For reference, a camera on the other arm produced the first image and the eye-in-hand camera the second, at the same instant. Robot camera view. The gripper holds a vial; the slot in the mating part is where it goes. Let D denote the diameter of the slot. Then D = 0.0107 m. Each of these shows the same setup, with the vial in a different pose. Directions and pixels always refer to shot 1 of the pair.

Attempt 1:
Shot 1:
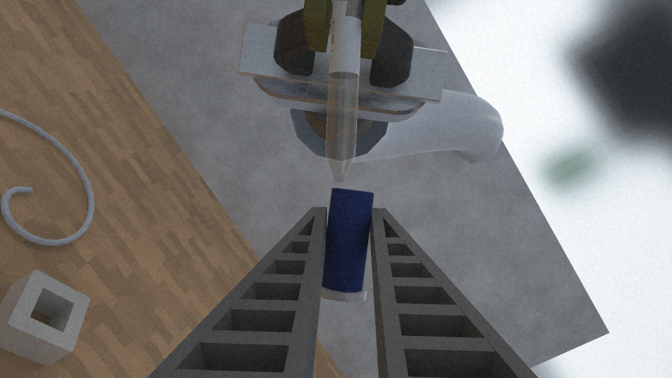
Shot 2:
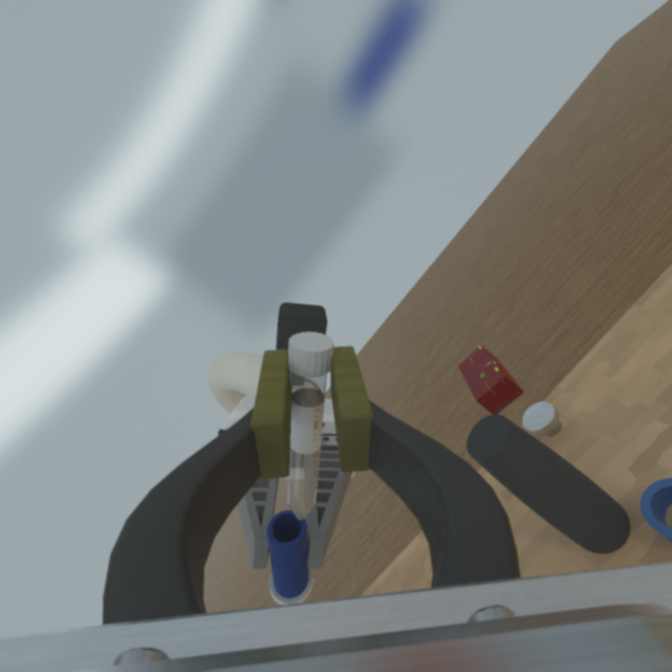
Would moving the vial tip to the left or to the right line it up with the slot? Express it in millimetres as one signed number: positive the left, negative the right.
-4.9

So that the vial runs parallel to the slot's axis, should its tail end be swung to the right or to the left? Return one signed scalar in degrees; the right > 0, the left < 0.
4

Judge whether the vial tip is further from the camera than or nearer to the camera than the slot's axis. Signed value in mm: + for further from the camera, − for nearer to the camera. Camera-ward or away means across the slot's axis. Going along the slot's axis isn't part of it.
-2.3

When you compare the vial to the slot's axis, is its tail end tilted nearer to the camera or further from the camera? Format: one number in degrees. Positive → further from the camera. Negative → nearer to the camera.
-2

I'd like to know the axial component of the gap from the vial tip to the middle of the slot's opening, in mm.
2.1

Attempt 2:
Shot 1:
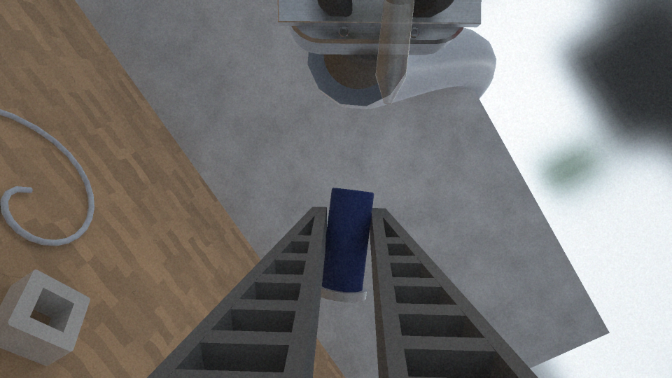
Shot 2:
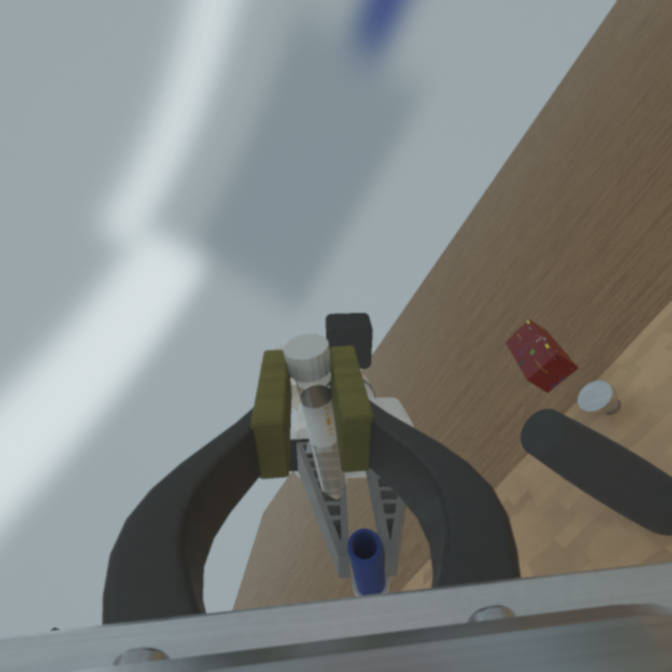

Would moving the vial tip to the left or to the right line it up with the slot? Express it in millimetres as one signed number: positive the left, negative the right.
7.8

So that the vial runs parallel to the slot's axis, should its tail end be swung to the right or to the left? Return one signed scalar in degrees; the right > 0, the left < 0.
1

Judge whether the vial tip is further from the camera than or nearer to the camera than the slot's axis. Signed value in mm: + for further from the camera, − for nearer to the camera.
-4.2

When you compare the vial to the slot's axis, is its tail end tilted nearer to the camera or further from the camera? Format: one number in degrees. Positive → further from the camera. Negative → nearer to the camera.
1

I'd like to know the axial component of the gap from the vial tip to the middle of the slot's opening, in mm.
28.9

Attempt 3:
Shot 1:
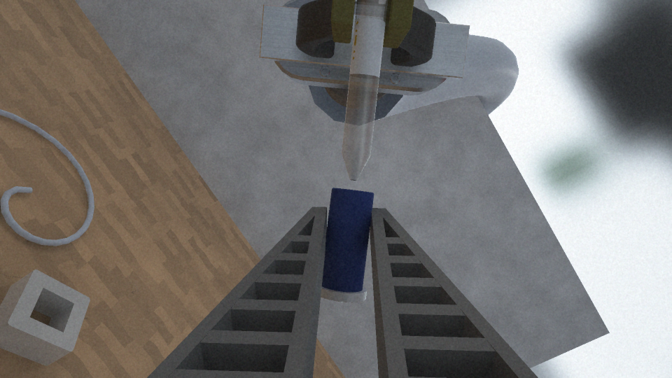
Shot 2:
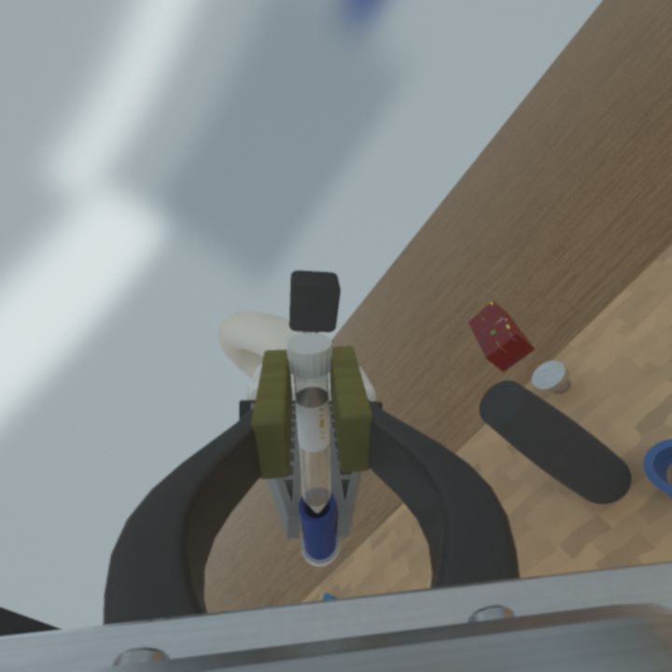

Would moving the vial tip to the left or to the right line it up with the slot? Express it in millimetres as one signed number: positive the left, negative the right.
-0.3

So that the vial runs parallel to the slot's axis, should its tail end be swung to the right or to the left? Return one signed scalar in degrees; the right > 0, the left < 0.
1

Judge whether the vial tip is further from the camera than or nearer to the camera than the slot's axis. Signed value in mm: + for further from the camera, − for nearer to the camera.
4.0

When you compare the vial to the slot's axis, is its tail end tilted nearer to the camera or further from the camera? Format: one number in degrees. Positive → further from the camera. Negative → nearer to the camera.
-8

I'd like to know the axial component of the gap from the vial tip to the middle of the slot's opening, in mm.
3.5

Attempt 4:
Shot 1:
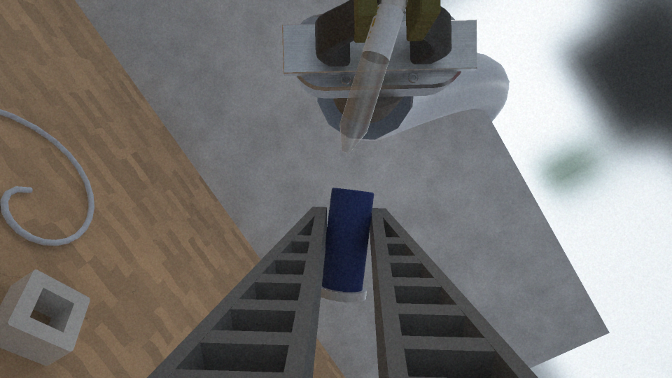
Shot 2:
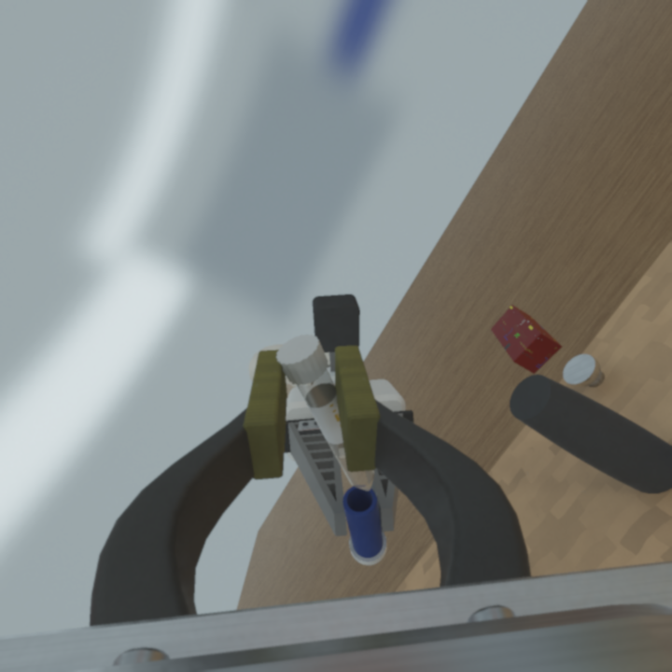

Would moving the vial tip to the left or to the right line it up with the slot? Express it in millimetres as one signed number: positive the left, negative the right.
-4.0

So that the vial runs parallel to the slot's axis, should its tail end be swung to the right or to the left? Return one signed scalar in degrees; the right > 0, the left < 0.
-10

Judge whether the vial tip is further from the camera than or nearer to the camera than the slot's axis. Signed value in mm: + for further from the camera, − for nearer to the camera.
4.0

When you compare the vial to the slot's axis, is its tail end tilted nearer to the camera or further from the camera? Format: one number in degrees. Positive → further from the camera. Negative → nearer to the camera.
3

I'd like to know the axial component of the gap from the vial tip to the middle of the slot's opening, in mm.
12.5

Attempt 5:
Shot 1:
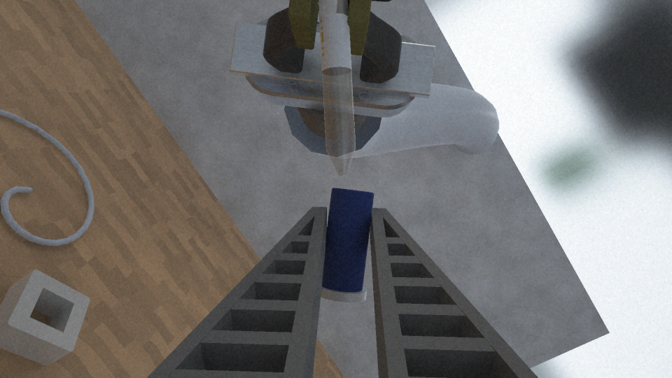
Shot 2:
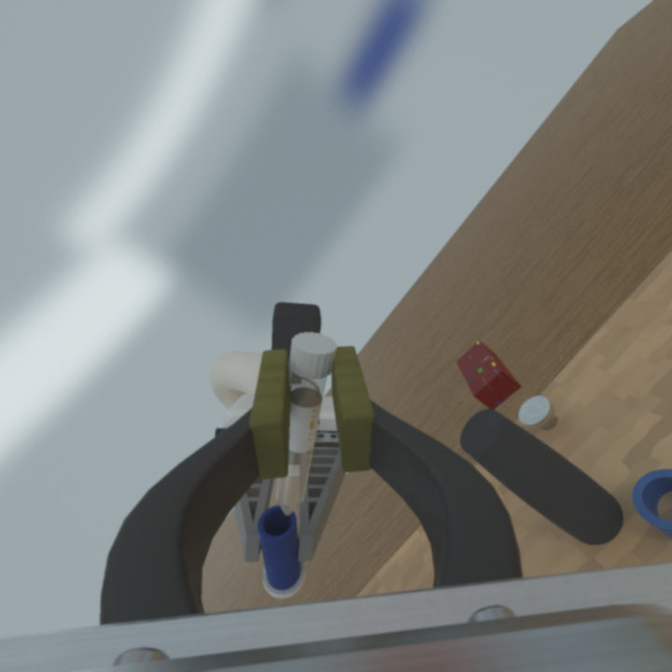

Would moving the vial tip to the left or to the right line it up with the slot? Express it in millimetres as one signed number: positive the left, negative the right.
-4.1

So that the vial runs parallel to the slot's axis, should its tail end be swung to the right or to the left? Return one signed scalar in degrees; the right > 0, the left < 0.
10

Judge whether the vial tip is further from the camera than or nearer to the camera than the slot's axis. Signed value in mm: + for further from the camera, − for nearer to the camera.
-0.4

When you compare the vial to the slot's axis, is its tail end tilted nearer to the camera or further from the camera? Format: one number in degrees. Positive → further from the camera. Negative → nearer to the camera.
-1

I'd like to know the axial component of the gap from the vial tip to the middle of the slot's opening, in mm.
4.3
